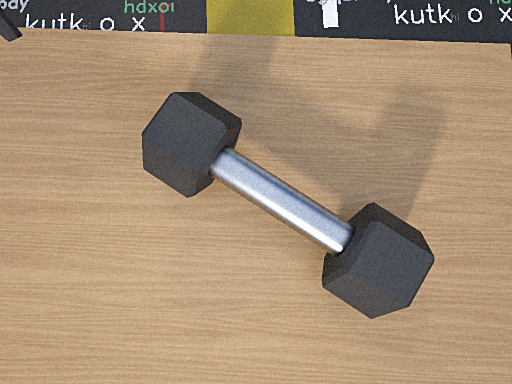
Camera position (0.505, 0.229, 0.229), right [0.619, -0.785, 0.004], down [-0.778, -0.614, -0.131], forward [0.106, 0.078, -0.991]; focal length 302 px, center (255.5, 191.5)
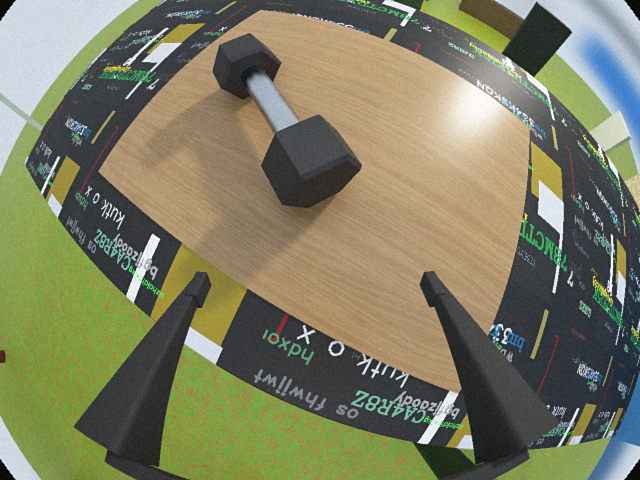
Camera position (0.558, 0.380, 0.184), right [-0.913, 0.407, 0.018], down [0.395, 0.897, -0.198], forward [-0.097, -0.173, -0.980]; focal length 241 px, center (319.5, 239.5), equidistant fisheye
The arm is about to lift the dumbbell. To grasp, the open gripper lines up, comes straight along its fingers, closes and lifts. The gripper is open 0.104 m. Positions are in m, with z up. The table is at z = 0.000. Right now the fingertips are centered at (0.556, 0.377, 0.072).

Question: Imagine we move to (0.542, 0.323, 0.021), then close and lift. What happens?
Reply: It slips out as the fingers close.

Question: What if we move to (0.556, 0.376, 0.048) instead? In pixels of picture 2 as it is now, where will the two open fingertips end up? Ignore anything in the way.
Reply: (225, 277) and (402, 277)
